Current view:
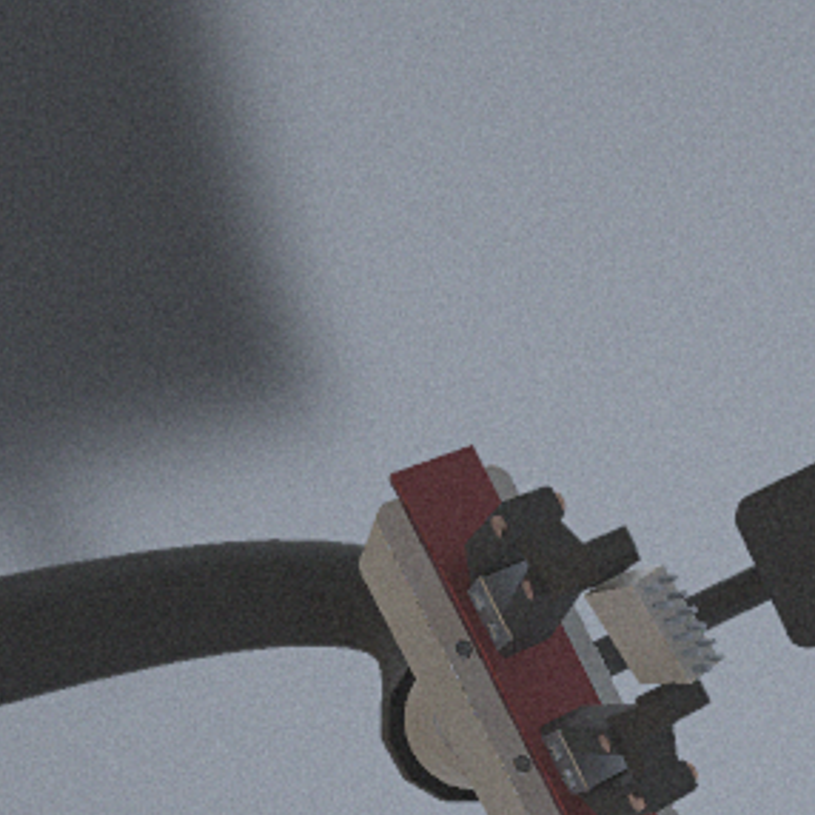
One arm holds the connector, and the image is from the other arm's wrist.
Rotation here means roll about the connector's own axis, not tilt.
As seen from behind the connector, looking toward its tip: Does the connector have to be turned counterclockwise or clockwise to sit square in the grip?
counterclockwise
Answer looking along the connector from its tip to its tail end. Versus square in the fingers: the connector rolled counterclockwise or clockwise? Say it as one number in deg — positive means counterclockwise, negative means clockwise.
10
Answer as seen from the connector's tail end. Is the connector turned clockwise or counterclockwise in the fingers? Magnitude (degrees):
10° clockwise
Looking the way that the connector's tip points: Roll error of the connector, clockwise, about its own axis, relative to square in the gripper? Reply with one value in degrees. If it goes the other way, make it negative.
10
